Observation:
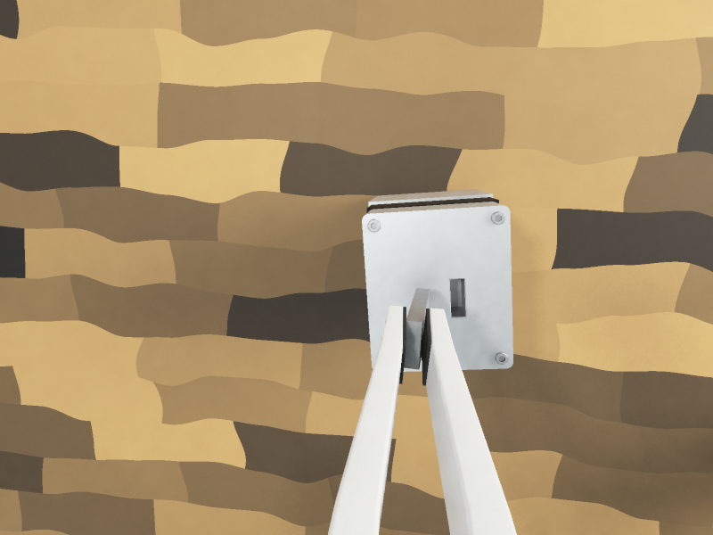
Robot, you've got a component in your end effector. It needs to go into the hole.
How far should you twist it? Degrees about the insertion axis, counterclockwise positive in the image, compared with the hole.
+7

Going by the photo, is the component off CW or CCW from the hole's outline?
It's off 7° CW.

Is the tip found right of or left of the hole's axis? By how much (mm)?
Left, 17.1 mm

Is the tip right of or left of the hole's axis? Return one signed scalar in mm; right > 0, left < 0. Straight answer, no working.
-17.1
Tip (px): x=421, y=307
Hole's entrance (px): x=457, y=298
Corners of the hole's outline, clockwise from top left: x=449, y=279, x=464, y=279, x=465, y=316, x=451, y=317
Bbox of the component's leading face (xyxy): [413, 287, 429, 327]
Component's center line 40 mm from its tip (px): x=414, y=336
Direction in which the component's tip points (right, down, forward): [0.18, -0.19, 0.97]

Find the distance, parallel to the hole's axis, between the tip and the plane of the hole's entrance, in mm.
Unclear when looking along the axis: probably 0 to 27 mm. A look from the side would settle it.
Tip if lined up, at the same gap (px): x=461, y=308
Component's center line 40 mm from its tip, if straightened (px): x=423, y=334
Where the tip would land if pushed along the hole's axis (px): x=420, y=297
